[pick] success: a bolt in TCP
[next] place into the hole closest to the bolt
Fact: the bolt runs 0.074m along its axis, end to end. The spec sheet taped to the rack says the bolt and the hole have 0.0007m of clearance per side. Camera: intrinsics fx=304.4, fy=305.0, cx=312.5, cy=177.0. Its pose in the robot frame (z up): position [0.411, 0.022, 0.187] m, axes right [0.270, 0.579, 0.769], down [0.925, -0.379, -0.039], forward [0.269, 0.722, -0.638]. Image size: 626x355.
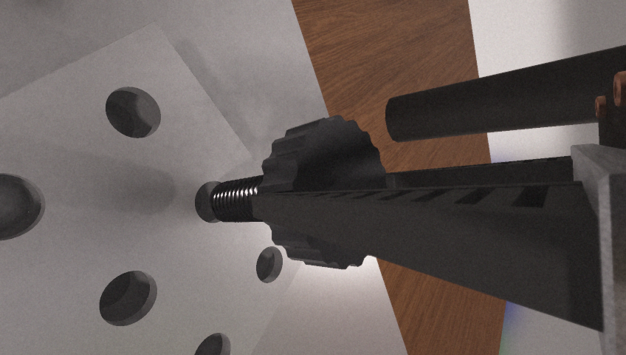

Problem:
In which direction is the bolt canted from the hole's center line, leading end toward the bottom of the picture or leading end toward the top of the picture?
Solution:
Down
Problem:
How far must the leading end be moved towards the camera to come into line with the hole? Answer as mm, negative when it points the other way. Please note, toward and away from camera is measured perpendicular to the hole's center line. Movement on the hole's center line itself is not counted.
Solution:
-1
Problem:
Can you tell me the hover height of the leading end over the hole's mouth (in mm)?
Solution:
12 mm
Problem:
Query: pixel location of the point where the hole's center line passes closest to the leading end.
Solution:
[228, 202]
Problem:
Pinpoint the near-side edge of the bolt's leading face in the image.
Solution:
[209, 201]
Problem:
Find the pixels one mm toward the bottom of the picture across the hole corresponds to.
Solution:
2.0
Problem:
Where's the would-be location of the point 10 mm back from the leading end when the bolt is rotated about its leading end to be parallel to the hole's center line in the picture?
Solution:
[239, 202]
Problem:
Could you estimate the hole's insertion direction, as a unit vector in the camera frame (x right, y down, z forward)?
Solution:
[-0.77, 0.04, 0.64]
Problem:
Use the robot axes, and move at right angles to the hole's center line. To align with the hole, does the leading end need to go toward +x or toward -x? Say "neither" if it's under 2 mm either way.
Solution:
neither
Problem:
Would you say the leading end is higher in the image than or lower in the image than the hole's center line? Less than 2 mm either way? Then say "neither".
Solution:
neither
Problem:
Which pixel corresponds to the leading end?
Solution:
[226, 201]
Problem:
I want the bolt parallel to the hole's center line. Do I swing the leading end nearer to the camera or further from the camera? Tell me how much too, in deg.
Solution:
Nearer, 4.6 degrees
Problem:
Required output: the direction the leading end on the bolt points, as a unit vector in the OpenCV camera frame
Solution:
[-0.72, 0.10, 0.69]
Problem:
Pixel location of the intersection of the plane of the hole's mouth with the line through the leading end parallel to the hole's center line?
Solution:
[212, 201]
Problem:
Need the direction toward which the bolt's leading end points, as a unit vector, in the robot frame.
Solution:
[0.09, 0.05, -1.00]
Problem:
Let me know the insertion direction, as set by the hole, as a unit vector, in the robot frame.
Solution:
[0.00, 0.00, -1.00]
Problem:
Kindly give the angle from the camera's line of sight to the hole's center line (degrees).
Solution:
32.4 degrees
